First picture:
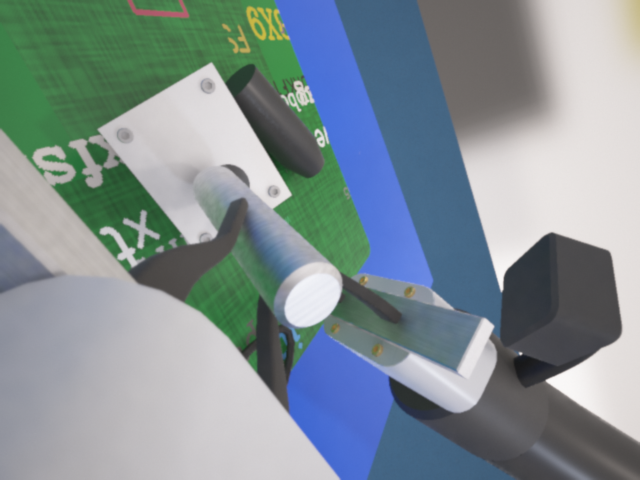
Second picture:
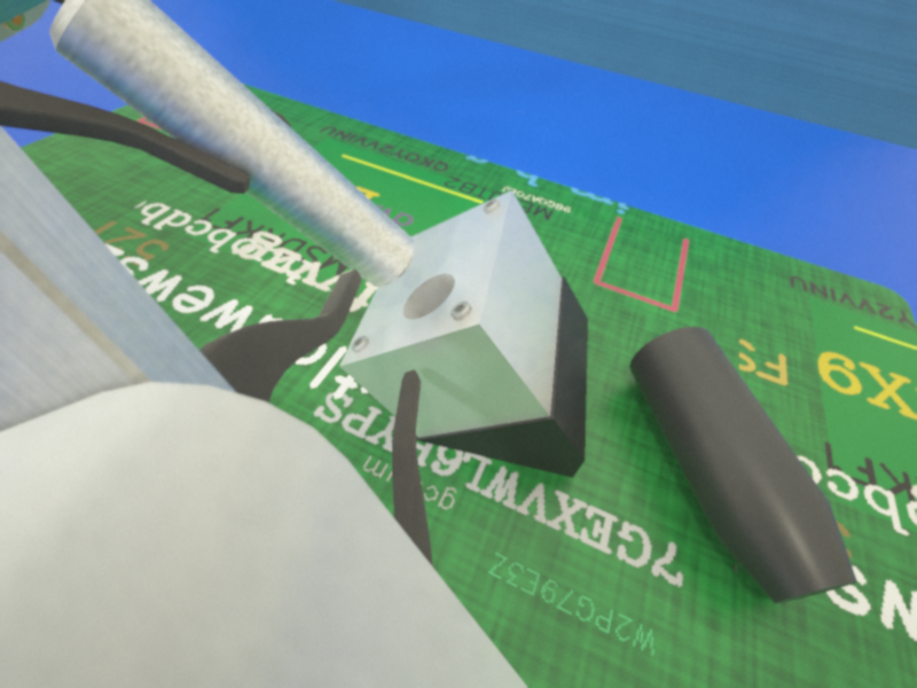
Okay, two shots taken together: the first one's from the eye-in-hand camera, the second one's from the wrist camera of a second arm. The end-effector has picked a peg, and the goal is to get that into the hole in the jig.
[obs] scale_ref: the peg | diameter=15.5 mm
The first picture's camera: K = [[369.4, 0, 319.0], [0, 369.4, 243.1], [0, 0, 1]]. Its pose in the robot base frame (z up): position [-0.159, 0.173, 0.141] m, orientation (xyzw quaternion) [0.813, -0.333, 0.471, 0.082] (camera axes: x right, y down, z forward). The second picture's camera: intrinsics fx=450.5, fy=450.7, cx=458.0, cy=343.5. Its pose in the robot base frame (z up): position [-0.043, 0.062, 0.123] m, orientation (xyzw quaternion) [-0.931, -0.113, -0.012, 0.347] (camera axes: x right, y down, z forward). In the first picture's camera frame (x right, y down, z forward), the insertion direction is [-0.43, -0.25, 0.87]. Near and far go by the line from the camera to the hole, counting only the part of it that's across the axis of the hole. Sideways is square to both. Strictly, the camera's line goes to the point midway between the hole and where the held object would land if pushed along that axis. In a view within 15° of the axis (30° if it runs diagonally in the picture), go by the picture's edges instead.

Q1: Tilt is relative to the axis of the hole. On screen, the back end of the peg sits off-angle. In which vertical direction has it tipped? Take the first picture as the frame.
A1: Down

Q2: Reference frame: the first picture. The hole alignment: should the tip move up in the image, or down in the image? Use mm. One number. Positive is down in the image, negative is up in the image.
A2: 1.1

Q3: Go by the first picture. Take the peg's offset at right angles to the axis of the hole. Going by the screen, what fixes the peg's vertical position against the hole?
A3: Bring it lower

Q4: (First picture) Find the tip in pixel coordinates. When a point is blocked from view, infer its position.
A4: (214, 186)

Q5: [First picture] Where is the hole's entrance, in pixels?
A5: (229, 186)

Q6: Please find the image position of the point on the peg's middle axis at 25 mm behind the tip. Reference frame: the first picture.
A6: (238, 214)

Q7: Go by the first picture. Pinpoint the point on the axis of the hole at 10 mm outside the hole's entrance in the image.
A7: (235, 189)

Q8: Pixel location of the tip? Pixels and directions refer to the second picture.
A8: (395, 264)

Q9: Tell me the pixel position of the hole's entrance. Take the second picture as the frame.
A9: (428, 295)

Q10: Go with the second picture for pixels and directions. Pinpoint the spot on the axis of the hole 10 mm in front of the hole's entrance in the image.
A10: (404, 267)

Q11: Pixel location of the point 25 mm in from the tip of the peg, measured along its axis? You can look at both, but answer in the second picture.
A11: (316, 199)

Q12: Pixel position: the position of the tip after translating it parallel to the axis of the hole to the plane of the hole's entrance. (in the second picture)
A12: (416, 290)

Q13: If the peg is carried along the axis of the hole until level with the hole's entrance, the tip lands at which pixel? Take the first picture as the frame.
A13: (209, 183)
